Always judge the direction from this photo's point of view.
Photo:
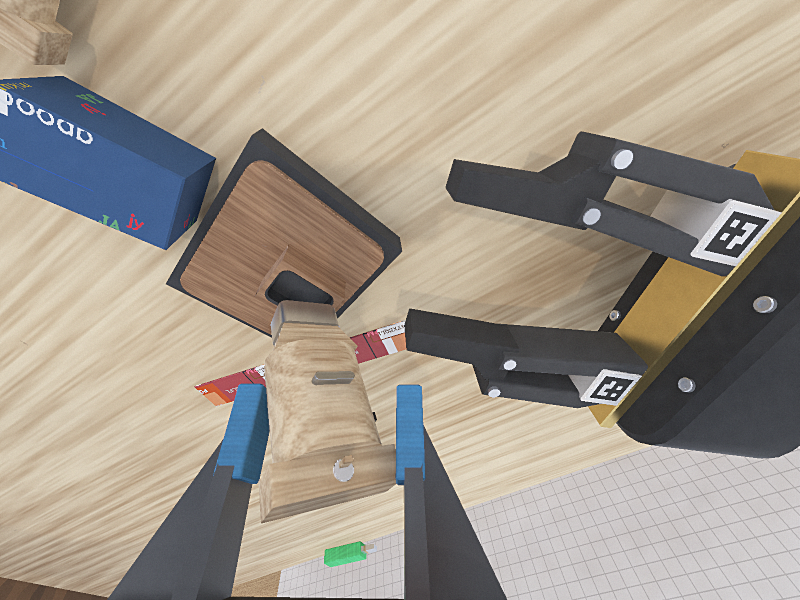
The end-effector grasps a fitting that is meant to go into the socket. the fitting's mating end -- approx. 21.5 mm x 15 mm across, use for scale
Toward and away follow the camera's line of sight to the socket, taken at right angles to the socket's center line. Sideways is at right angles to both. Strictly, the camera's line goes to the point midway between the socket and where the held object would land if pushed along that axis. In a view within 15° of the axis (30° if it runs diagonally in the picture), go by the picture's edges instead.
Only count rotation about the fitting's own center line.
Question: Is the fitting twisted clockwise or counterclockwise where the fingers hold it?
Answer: Clockwise
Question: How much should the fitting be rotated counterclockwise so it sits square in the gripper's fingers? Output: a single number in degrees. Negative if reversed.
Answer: 29
